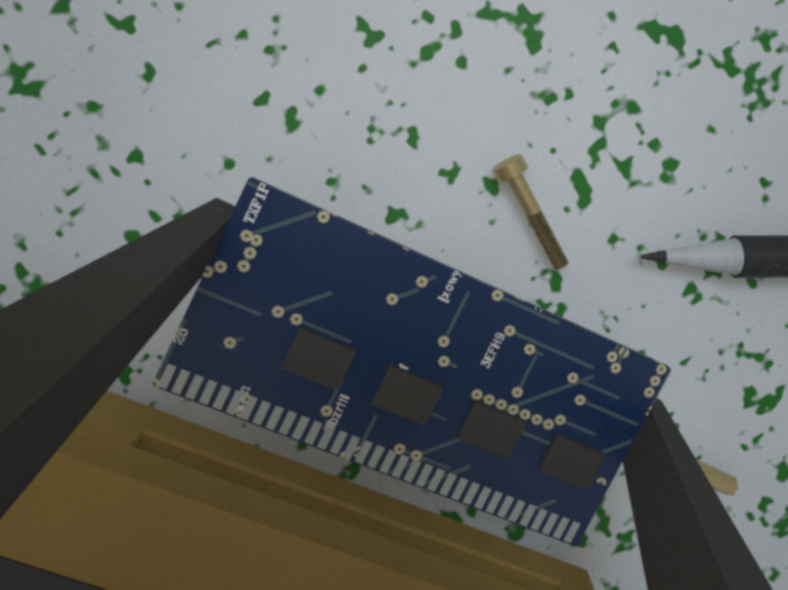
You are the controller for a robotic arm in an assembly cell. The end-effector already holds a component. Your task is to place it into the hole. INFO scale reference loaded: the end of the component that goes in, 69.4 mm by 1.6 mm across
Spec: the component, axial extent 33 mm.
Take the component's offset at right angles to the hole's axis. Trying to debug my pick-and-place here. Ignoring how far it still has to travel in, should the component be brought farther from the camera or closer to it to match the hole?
Farther
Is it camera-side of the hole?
Yes.
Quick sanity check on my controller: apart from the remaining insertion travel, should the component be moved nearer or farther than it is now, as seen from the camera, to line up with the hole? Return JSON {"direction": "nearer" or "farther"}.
{"direction": "farther"}
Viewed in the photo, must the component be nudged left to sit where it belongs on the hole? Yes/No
No
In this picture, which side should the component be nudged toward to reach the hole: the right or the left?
It should be nudged toward the right.
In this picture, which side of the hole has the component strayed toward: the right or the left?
It has strayed toward the left.
